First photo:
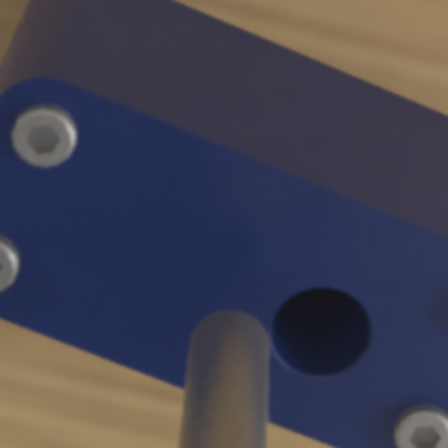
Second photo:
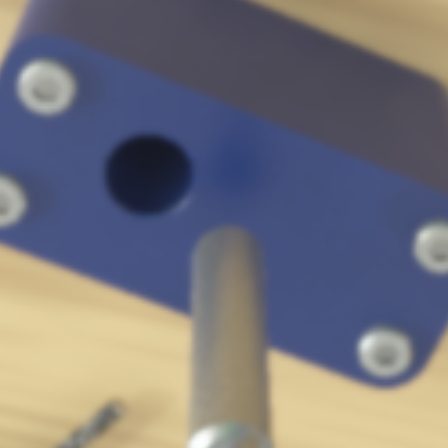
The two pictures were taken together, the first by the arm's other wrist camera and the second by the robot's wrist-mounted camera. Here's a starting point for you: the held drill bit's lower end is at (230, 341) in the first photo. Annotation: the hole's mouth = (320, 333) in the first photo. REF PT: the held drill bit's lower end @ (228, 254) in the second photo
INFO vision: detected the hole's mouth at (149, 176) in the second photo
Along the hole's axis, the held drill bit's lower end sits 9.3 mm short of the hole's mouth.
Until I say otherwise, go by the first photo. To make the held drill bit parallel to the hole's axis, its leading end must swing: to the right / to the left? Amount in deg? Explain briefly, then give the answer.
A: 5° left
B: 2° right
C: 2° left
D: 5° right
Leading end at (230, 341)
10 mm back along its center line: (226, 398)
If it were straight, that would be at (229, 398)
The difference has a component of 3.6 px to the left
At about 11.62 px/mm, that's 3.6 / 11.62 = 0.3 mm
Its rear end leans asin(0.3 / 10) = 2° that way, so its leading end points to the right
Answer: C
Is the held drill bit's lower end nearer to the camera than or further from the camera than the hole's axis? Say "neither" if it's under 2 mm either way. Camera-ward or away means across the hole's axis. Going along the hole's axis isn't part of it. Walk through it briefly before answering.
The first photo: leading end at (230, 341), hole at (320, 333)
The second photo: leading end at (228, 254), hole at (149, 176)
Let g be the gap along the axis, d the offset away from the first photo's camera, and s the offset to the right in the first photo
s ≈ -8.6 mm
In the first photo it looks 0.0 mm out along the axis: 0.49 g + 0.87 d + 0.04 s = 0.0
In the second photo it looks 6.6 mm out along the axis: 0.44 g - 0.88 d + 0.2 s = 6.6
Solving: g = 9.3 mm, d = -4.8 mm
Answer: Nearer
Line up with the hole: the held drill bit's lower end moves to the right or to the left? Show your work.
Leading end at (230, 341), hole at (320, 333)
Gap along the axis ≈ 9.3 mm
Pushed straight in, it lands at (230, 293)
Its miss has a component of 88.4 px to the left
Scale that way ≈ 10.32 px/mm
Offset = 88.4 / 10.32 = 8.6 mm
Answer: Right
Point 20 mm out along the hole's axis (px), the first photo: (330, 446)
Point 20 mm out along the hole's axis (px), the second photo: (134, 268)
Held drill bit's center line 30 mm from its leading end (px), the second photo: (230, 427)
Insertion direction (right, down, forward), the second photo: [-0.02, -0.32, 0.95]
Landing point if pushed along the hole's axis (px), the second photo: (231, 212)
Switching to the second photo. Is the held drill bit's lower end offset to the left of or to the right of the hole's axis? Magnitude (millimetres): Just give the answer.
Right, 9.2 mm
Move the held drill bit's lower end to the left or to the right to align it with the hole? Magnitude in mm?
Left, 9.2 mm
